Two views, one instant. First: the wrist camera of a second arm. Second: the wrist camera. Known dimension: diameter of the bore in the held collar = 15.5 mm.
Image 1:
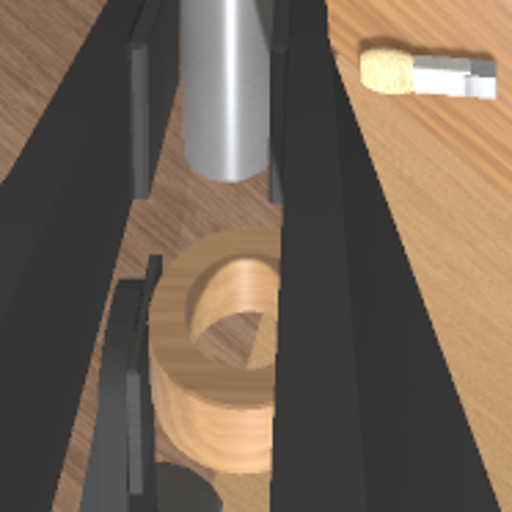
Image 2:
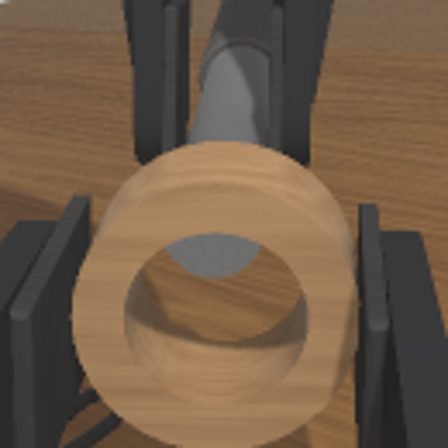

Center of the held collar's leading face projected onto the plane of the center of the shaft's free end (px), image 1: [248, 182]
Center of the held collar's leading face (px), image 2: [224, 263]
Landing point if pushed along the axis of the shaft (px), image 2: [237, 183]
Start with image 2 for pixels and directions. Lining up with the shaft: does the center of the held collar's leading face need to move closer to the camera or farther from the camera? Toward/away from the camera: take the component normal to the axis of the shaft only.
Farther
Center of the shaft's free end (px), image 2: [213, 230]
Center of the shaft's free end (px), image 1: [230, 146]
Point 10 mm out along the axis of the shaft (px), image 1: [230, 211]
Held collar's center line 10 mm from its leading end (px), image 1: [247, 368]
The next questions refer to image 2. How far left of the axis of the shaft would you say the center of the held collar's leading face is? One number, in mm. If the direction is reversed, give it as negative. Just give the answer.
-1.7
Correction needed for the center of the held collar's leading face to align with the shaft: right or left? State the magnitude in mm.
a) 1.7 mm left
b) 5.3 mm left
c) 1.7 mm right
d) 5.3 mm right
a
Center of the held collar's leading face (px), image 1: [247, 307]
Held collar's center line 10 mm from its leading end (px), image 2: [216, 319]
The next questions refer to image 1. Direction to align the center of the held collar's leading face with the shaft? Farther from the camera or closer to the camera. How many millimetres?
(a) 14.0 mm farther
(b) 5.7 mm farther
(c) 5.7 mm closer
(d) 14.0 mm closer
b
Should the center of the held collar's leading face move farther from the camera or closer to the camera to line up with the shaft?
Farther
